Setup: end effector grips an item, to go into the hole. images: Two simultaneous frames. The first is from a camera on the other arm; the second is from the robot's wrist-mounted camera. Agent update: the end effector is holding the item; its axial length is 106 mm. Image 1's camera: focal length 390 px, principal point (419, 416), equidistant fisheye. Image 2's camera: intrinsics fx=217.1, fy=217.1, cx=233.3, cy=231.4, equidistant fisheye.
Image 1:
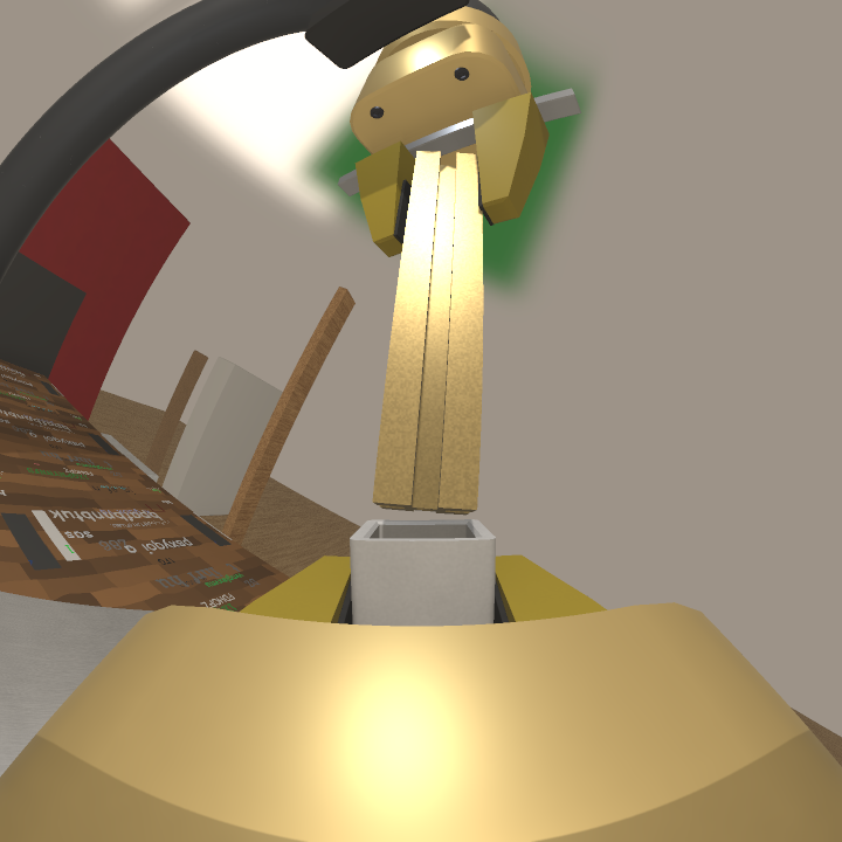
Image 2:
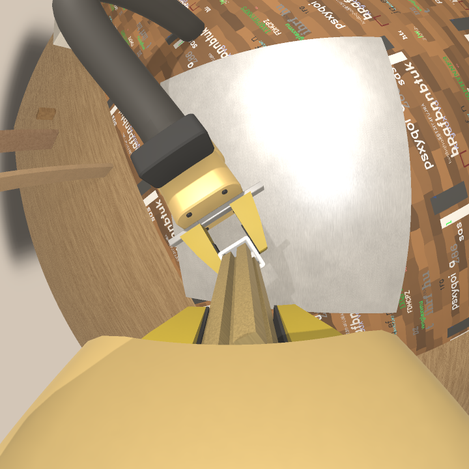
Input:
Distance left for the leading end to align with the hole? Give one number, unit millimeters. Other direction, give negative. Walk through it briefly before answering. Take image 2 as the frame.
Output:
Leading end at (240, 260), hole at (241, 259)
Gap along the axis ≈ 4.2 mm
Pushed straight in, it lands at (240, 259)
Its miss has a component of 0.6 px left
Scale that way ≈ 1.3 px/mm
Offset = 0.6 / 1.3 = 0.5 mm
Answer: -0.5
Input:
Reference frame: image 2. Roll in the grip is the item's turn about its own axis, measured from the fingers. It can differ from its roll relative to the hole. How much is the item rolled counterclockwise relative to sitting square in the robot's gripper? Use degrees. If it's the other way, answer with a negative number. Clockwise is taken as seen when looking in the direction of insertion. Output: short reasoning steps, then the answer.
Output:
Across its leading end, its midline runs from (229, 267) to (252, 253)
Square in the fingers, that would run from (227, 260) to (254, 260)
So it's rolled about 30° counterclockwise
Answer: +30
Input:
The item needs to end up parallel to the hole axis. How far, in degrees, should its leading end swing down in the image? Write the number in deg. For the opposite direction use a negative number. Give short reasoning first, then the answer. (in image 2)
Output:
Leading end at (240, 260)
50 mm back along its center line: (241, 289)
If it were straight, that would be at (239, 272)
The difference has a component of 17.6 px down in the image
At about 1.85 px/mm, that's 17.6 / 1.85 = 9.5 mm
Its back end leans asin(9.5 / 50) = 11° that way, so its leading end points up in the image
Answer: +11
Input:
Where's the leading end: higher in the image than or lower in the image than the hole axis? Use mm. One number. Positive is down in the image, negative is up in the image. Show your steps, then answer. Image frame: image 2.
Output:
Leading end at (240, 260), hole at (241, 259)
Gap along the axis ≈ 4.2 mm
Pushed straight in, it lands at (240, 259)
Its miss has a component of 0.1 px down in the image
Scale that way ≈ 1.29 px/mm
Offset = 0.1 / 1.29 = 0.1 mm
Answer: +0.1
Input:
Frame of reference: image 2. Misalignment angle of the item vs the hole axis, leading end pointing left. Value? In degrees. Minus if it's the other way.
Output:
+1
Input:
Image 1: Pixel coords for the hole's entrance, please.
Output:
(422, 528)
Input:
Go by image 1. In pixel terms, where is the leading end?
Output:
(424, 509)
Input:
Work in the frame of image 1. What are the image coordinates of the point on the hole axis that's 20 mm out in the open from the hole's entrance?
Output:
(422, 436)
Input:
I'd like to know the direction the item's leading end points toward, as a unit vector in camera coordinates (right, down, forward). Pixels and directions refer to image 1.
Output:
[-0.08, 0.95, -0.29]
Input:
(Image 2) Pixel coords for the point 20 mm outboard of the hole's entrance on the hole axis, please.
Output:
(241, 263)
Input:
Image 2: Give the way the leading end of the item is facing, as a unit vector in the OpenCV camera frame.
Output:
[0.02, -0.18, 0.98]
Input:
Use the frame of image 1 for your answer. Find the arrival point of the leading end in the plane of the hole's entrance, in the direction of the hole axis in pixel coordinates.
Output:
(424, 529)
